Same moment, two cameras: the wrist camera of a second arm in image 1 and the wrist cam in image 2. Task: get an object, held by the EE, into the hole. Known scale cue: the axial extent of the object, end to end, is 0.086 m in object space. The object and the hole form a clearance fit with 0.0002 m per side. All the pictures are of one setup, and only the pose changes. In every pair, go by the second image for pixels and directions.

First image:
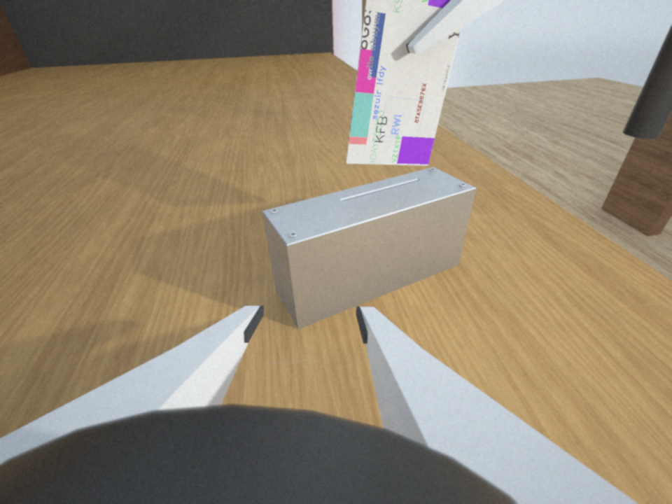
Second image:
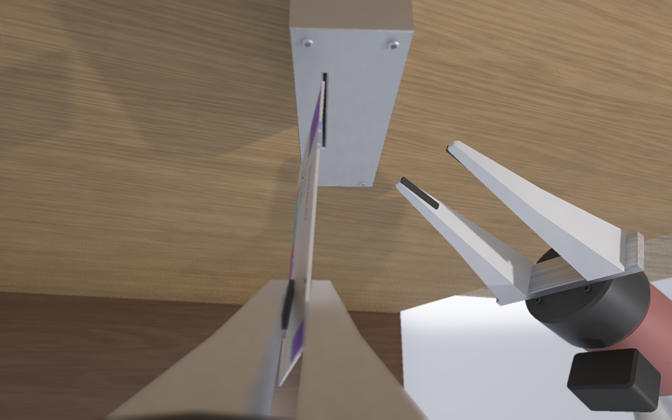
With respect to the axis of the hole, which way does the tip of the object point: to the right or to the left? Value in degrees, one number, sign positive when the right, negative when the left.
3

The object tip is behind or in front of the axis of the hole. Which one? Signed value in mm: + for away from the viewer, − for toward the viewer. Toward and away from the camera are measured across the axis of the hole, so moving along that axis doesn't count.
-7.3

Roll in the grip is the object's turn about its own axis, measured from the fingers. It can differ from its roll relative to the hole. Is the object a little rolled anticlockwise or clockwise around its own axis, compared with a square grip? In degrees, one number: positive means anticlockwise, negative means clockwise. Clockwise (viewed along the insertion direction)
-10

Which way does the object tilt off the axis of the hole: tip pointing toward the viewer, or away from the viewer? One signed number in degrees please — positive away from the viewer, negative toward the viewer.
10
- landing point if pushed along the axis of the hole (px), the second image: (310, 105)
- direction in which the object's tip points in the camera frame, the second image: [0.04, -0.86, 0.51]

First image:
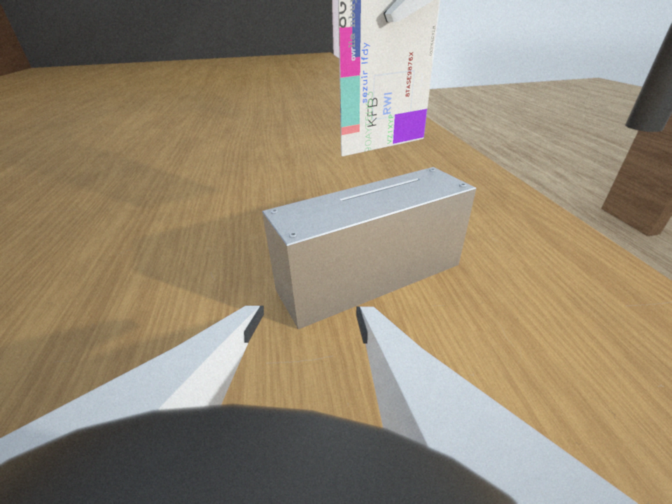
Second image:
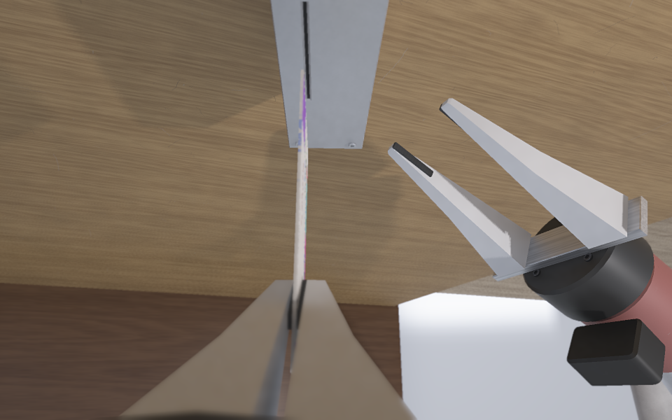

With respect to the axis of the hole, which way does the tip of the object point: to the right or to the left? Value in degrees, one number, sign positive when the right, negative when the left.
0

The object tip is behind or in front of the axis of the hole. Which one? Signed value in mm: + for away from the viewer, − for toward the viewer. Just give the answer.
0.0

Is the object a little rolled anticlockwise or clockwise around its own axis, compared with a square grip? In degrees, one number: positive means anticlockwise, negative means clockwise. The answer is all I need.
0

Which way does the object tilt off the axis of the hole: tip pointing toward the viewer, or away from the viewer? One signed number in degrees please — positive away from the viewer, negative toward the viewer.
0
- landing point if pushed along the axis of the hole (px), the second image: (306, 58)
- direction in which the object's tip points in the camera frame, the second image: [0.00, -0.94, 0.35]

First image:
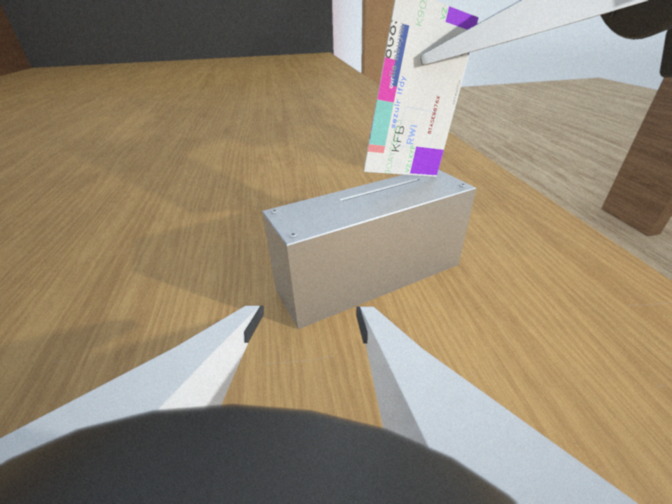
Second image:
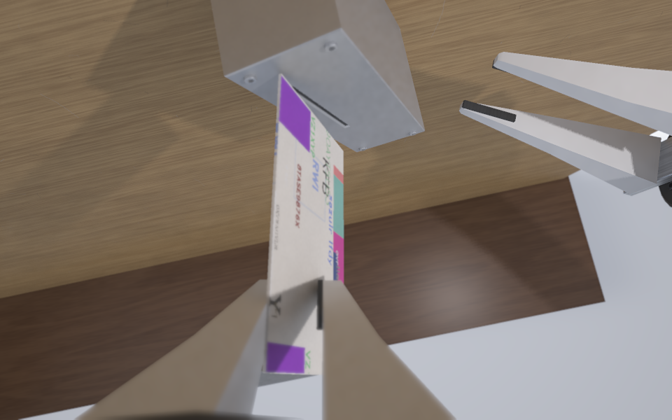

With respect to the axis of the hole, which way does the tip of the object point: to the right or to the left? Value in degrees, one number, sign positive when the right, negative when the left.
11

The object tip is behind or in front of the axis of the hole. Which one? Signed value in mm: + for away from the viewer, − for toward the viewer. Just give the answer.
-12.7

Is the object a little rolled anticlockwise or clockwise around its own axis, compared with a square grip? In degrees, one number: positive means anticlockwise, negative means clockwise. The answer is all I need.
23

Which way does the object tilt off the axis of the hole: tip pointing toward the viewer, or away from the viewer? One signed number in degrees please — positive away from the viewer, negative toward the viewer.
12
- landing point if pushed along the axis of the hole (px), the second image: (311, 99)
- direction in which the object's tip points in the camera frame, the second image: [0.00, -0.94, 0.35]

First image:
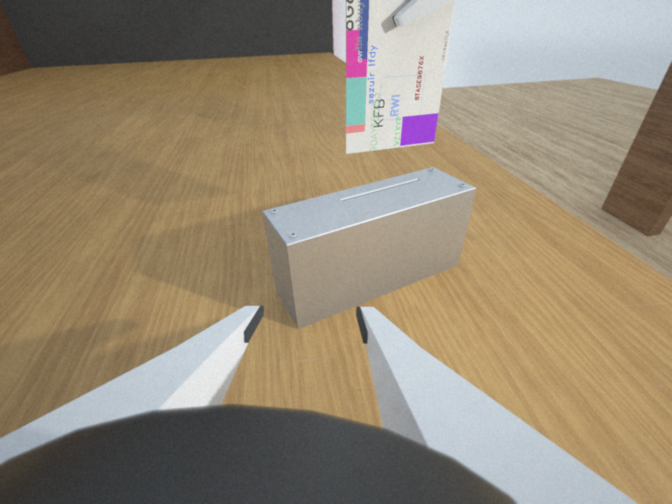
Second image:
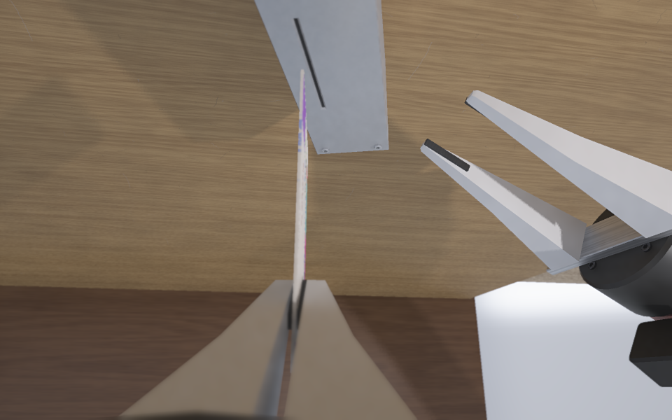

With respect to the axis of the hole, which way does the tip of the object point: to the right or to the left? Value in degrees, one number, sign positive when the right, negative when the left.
0

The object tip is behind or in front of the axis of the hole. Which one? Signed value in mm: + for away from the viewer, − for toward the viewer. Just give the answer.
-4.9

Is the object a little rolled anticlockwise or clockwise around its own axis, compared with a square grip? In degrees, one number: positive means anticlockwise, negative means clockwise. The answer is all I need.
0

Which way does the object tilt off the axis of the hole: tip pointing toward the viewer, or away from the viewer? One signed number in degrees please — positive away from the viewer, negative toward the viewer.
1
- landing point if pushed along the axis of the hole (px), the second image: (306, 62)
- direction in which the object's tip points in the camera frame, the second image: [0.00, -0.94, 0.35]

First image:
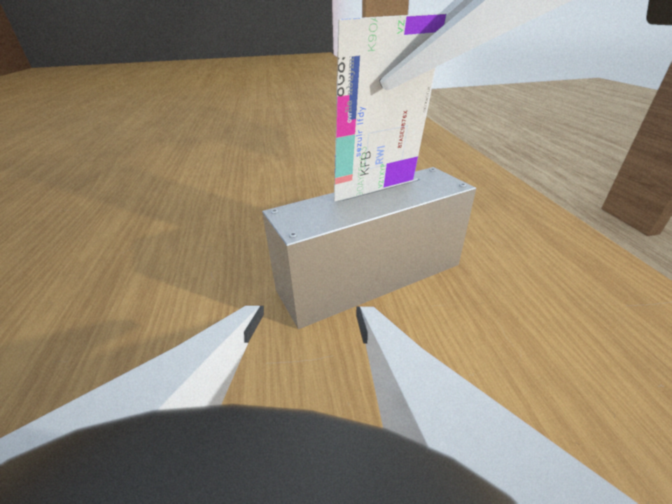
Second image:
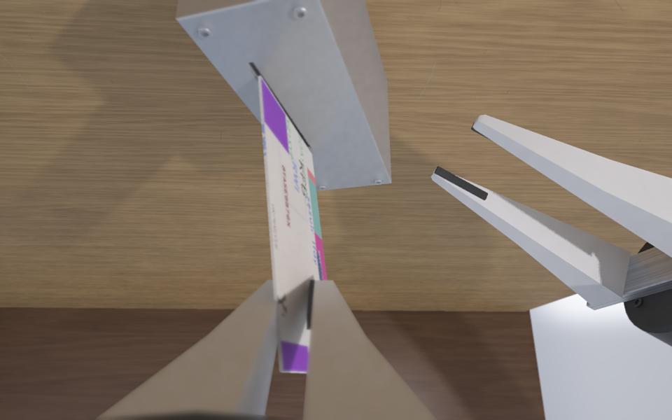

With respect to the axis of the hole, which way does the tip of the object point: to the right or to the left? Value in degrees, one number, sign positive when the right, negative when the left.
-7

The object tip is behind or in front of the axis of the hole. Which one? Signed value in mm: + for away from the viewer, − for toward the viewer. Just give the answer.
4.5

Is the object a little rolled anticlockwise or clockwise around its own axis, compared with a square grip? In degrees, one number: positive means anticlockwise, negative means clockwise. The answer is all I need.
16

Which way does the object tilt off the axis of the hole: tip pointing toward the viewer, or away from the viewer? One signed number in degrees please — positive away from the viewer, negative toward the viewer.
2
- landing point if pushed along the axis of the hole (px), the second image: (288, 119)
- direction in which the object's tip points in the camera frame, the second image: [-0.12, -0.92, 0.38]

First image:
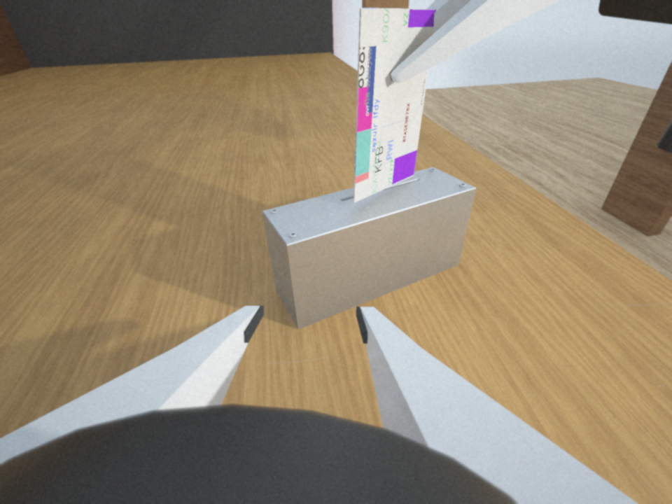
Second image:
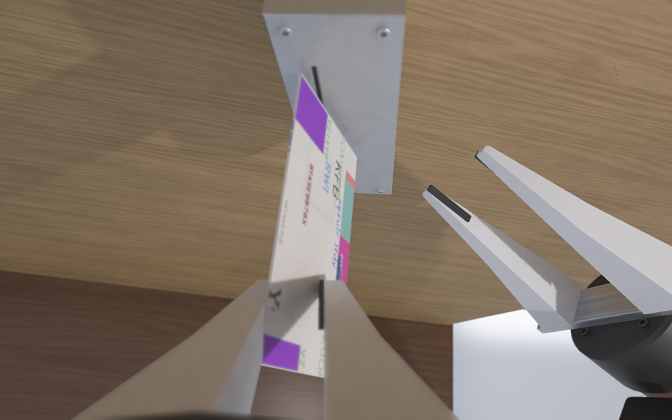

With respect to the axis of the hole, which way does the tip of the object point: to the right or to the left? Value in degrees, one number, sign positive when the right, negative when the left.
0

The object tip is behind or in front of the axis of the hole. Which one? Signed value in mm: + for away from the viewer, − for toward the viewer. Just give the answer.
-0.5

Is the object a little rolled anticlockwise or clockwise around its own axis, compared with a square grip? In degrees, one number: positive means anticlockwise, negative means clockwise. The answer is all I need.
23

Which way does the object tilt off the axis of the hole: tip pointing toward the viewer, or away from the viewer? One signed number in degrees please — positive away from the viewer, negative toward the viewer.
2
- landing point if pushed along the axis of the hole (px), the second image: (332, 116)
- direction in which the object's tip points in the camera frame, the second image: [0.09, -0.92, 0.38]
